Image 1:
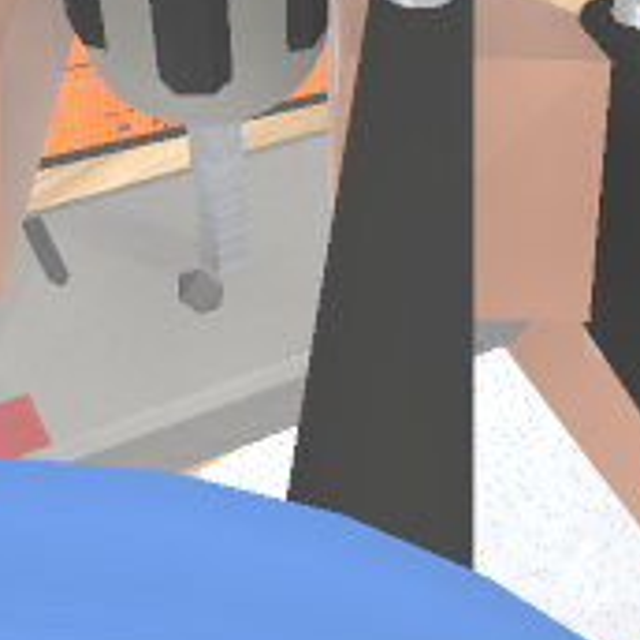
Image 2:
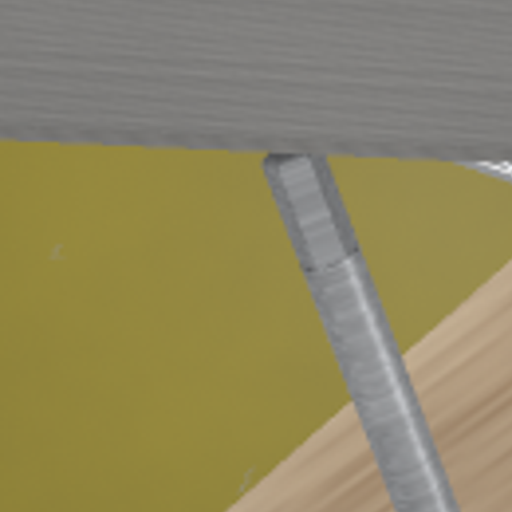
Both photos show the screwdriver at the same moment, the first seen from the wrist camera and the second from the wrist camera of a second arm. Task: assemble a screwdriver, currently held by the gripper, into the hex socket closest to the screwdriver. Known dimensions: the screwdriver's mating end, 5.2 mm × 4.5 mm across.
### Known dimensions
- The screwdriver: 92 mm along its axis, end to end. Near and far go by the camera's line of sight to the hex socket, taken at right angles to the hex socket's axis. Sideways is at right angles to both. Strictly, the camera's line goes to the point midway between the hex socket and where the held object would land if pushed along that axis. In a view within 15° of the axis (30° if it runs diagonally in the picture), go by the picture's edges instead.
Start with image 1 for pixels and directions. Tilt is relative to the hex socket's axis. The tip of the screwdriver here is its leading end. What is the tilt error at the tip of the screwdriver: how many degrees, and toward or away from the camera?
16° away from the camera
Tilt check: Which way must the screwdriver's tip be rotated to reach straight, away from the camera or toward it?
The tip must be rotated 16° toward the camera.
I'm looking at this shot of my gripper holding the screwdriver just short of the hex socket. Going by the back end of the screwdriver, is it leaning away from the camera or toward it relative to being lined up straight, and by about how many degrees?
Toward the camera, 16°
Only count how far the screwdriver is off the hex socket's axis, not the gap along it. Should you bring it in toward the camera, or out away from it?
In toward the camera
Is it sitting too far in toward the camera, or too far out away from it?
Too far out away from it
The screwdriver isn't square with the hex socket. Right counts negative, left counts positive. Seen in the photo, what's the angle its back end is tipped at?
15°
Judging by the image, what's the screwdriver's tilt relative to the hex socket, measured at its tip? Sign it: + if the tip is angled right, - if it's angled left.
15°
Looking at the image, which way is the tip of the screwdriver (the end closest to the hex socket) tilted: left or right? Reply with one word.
right
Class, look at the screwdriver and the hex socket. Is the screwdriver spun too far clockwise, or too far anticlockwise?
clockwise
